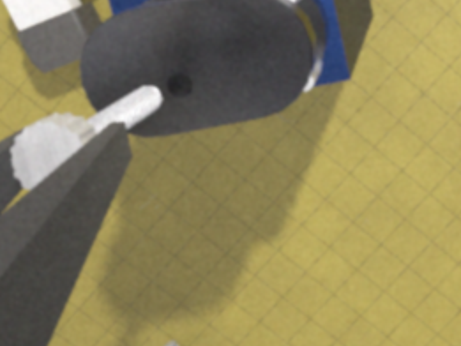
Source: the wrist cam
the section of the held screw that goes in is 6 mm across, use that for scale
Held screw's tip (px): (149, 98)
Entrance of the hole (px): (179, 85)
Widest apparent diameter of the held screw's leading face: 25 px
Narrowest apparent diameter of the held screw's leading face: 23 px
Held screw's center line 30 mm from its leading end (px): (80, 142)
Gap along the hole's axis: 9.5 mm
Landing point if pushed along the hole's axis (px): (163, 86)
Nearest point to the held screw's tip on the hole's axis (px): (166, 97)
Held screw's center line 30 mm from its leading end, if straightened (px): (90, 145)
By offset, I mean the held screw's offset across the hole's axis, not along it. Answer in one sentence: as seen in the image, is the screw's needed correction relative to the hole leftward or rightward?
Its needed correction is rightward.
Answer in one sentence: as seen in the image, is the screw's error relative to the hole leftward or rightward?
Its error is leftward.
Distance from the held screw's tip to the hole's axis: 3.8 mm
